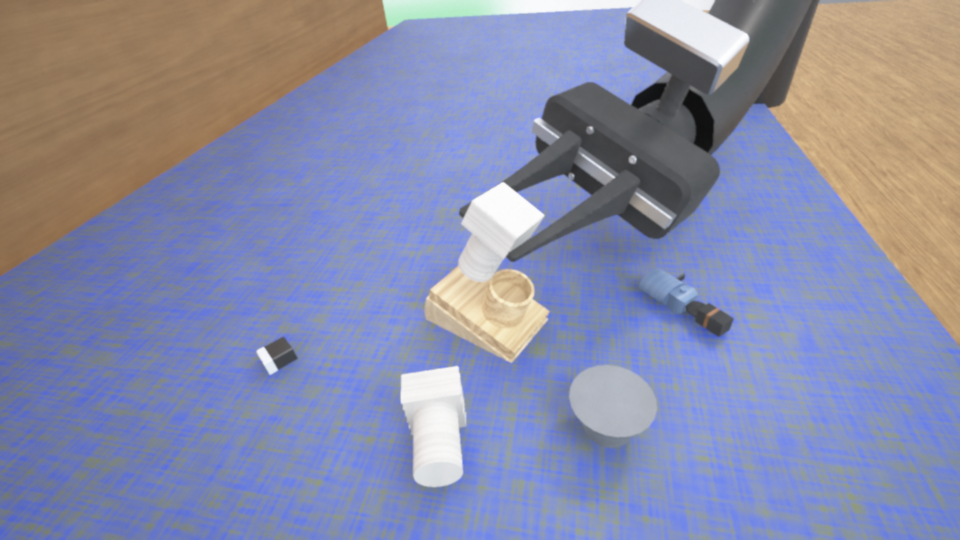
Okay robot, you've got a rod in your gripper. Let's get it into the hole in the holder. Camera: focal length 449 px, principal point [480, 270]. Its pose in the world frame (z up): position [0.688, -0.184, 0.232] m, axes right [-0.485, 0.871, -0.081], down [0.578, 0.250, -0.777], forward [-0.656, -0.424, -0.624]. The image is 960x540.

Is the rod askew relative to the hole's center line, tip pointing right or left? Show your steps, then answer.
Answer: Tip at [476, 266]
30 mm back along its center line: [495, 232]
If it were straight, that would be at [485, 231]
The difference has a component of 9.9 px right
At about 1.82 px/mm, that's 9.9 / 1.82 = 5.4 mm
Its rear end leans asin(5.4 / 30) = 10° that way, so its tip points left
Answer: left

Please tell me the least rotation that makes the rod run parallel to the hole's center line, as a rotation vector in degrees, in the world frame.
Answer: [9, 7, -3]

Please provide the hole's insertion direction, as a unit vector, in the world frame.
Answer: [-0.04, -0.31, -0.95]

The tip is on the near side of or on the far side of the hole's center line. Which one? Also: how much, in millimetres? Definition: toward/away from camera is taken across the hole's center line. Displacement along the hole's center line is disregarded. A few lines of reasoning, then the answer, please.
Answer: Tip at [476, 266], hole at [511, 286]
Gap along the axis ≈ 3.1 mm
Pushed straight in, it lands at [475, 270]
Its miss has a component of 4.6 px to the far side
Scale that way ≈ 1.27 px/mm
Offset = 4.6 / 1.27 = 3.6 mm
Answer: far side, 3.6 mm

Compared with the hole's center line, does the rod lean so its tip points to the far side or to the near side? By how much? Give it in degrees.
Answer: near side, 4°

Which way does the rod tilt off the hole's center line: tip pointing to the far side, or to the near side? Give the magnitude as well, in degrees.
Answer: near side, 4°

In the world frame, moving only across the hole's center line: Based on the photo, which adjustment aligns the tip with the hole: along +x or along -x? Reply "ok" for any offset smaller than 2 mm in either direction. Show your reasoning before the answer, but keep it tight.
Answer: Move right ≈ 23.9 mm, along [-0.26, 0.92, -0.29]
Move to the far side ≈ -3.7 mm, along [-0.96, -0.24, 0.12]
x: 23.9 × -0.26 + -3.7 × -0.96 = -2.7 mm
Answer: -x

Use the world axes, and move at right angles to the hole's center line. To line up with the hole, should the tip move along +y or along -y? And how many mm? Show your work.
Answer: Move right ≈ 23.9 mm, along [-0.26, 0.92, -0.29]
Move to the far side ≈ -3.7 mm, along [-0.96, -0.24, 0.12]
y: 23.9 × 0.92 + -3.7 × -0.24 = 22.9 mm
Answer: +y, 22.9 mm
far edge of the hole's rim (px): [515, 272]
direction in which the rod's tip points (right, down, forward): [-0.37, 0.62, 0.69]
